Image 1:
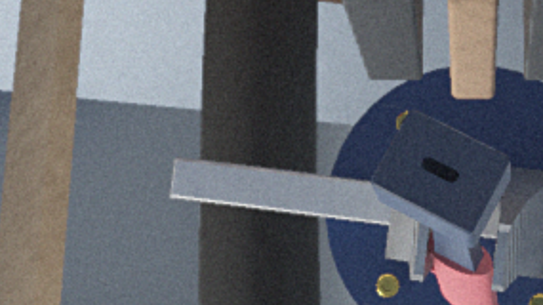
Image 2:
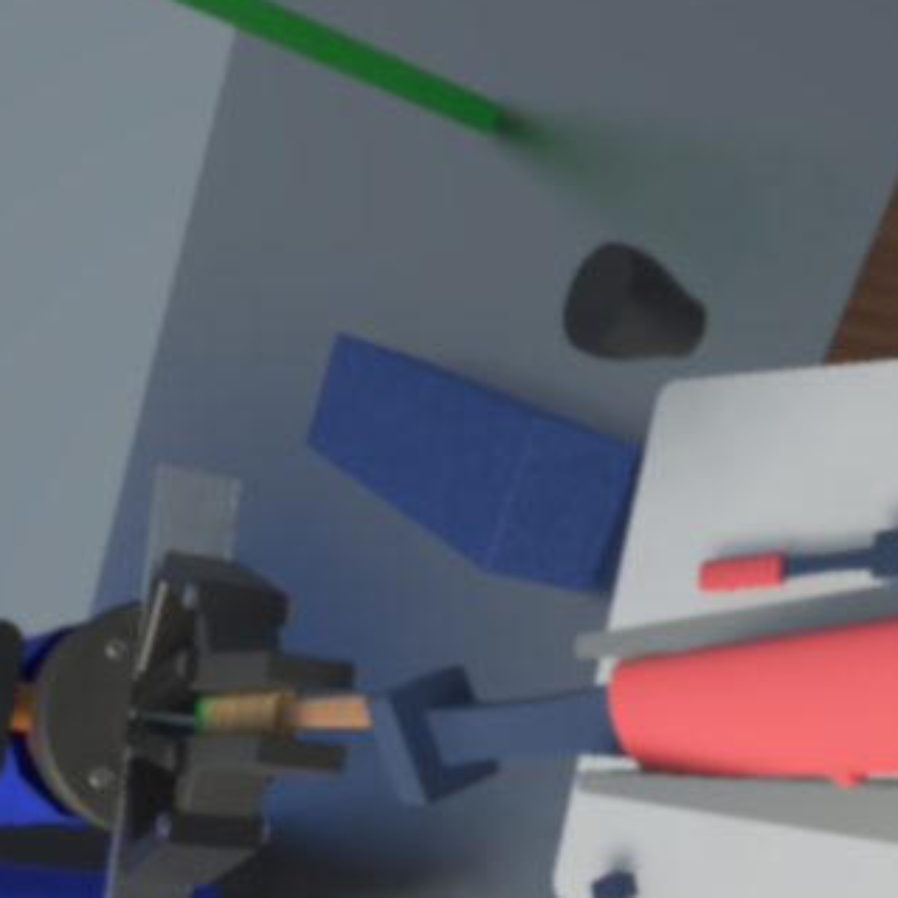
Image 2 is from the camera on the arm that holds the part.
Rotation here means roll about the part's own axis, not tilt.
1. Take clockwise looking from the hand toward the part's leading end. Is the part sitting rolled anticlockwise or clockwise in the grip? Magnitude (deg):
21° anticlockwise

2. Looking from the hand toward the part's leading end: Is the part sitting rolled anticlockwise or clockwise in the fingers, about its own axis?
Anticlockwise

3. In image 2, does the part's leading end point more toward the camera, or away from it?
Away

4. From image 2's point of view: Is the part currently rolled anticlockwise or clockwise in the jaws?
Anticlockwise

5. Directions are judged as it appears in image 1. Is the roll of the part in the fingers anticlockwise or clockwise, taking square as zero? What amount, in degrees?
21° clockwise
